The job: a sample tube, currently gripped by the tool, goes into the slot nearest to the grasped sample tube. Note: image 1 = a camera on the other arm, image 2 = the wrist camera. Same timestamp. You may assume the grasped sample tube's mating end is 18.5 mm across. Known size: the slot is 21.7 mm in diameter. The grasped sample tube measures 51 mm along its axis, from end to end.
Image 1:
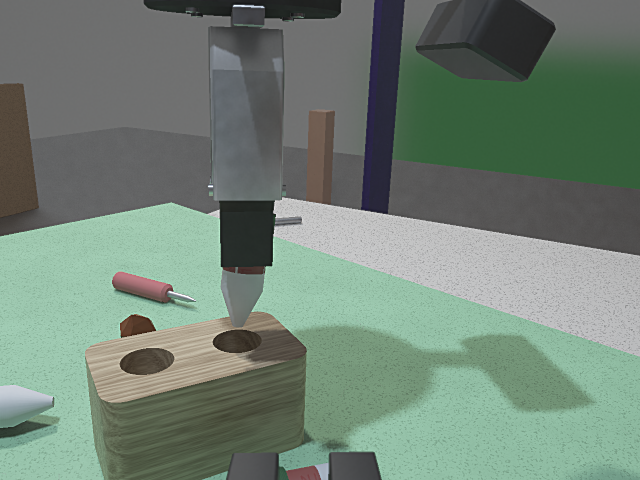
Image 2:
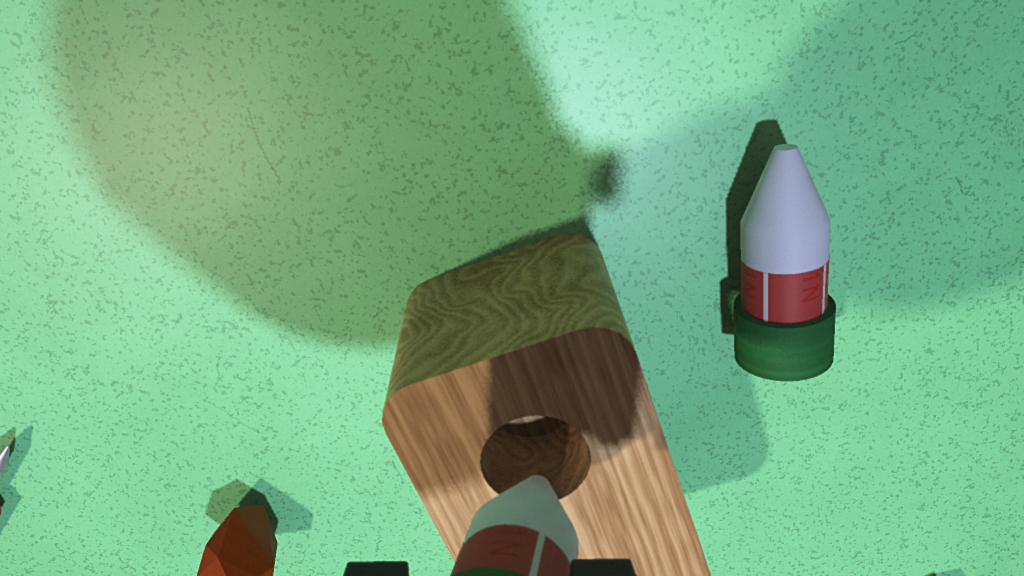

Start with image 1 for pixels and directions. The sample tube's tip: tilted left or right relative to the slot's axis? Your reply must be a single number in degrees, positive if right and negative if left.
-7
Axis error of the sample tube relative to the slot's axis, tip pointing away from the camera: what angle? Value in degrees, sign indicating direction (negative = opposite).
-12
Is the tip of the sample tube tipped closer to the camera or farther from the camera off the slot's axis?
closer
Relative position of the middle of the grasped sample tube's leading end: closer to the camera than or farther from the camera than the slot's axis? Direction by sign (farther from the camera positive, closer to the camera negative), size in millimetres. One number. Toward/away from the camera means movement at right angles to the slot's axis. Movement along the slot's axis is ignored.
0.0
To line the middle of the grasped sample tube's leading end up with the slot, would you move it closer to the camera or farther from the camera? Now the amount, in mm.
0.0 mm
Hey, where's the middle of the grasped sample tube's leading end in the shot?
[237, 326]
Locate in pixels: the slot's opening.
[237, 340]
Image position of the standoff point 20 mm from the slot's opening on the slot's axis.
[236, 299]
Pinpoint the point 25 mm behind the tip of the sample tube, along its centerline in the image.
[243, 270]
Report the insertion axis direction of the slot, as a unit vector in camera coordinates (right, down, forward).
[-0.04, 0.95, 0.32]
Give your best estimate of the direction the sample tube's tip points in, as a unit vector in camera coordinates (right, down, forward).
[-0.12, 0.99, 0.10]
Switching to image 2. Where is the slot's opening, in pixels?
[535, 461]
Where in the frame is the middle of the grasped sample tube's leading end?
[537, 485]
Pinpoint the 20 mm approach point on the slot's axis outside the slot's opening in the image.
[542, 536]
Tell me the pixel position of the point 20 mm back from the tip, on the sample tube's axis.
[519, 554]
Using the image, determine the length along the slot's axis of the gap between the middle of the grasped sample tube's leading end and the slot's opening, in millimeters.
7.3 mm
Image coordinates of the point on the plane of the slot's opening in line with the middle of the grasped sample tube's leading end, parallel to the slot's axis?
[535, 460]
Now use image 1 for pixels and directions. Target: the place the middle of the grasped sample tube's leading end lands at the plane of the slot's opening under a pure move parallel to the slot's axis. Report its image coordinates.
[237, 340]
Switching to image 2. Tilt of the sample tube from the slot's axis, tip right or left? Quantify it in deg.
right, 11 deg
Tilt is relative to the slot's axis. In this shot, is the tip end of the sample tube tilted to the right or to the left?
It's tilted to the right.
